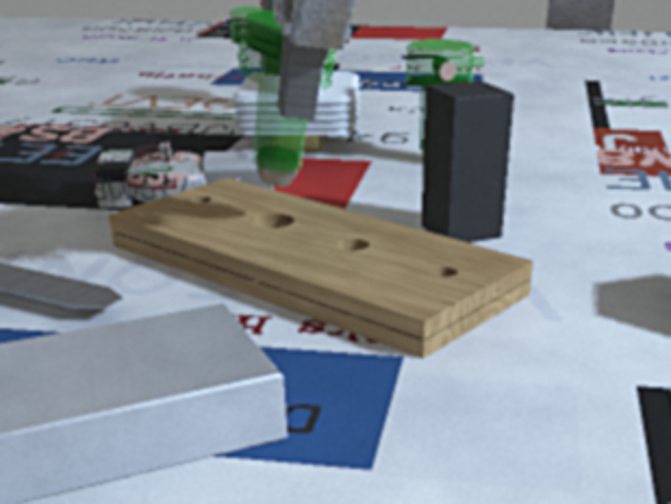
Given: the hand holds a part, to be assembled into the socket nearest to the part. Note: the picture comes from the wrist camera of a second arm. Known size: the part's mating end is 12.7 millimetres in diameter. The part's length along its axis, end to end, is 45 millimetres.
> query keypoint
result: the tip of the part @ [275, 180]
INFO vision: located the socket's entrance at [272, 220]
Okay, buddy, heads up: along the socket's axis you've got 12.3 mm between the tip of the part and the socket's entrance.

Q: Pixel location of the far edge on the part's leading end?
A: [275, 174]
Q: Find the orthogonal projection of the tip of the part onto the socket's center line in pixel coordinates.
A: [269, 181]
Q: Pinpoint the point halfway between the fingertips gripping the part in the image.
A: [285, 90]
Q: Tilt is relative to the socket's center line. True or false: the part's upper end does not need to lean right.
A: true
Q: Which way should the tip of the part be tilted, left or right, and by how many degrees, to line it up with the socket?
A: Right, 9 degrees
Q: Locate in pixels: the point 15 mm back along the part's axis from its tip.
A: [279, 132]
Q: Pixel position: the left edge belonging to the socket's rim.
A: [250, 221]
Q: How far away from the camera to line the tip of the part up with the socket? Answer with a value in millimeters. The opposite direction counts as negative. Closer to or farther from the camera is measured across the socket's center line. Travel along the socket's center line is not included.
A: -1
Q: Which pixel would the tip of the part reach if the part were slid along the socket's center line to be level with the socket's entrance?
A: [277, 219]
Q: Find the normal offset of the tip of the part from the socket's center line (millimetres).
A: 2 mm
